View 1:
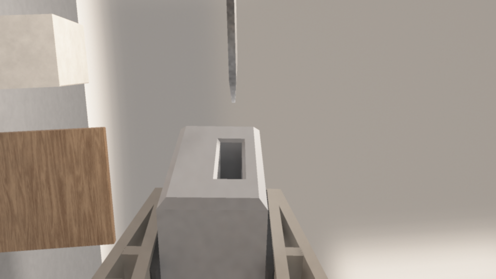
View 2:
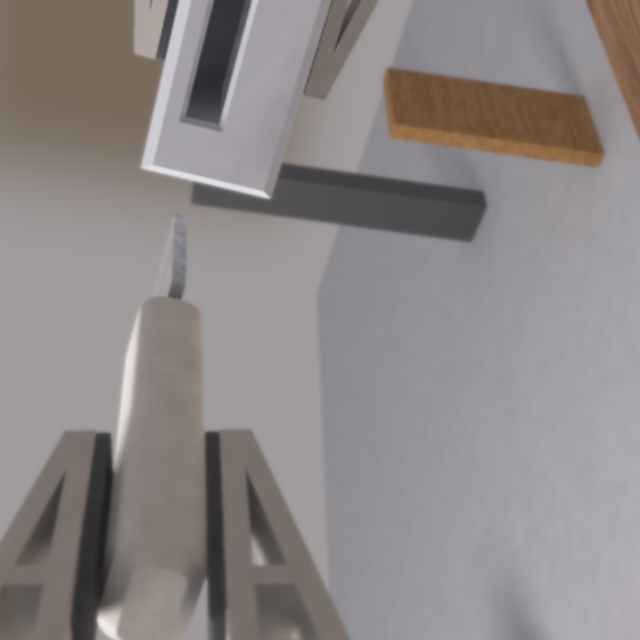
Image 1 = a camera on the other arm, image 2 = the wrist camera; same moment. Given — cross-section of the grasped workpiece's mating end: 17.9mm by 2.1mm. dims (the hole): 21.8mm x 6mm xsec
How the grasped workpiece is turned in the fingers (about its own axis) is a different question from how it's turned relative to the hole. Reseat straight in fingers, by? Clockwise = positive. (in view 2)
-15°
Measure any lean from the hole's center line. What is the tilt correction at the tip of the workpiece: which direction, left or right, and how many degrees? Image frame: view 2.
Right, 2°
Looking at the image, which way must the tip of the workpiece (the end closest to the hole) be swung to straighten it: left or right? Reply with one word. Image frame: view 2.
right
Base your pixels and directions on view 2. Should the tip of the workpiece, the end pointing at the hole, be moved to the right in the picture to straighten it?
Yes
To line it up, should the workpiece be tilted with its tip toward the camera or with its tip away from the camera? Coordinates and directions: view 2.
Tilt it 4° with its tip toward the camera.
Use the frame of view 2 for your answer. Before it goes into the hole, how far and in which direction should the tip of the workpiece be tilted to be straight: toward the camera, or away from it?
4° toward the camera
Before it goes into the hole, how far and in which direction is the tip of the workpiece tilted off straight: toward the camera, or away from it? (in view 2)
4° away from the camera
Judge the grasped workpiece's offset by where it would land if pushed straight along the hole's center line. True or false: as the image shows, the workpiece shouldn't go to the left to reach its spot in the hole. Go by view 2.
True
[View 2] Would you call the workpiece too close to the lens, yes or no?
No
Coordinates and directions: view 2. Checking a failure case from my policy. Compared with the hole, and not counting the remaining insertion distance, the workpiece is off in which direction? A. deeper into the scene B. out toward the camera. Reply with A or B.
A
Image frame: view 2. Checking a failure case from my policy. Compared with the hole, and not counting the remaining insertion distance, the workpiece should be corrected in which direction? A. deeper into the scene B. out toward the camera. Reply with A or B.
B
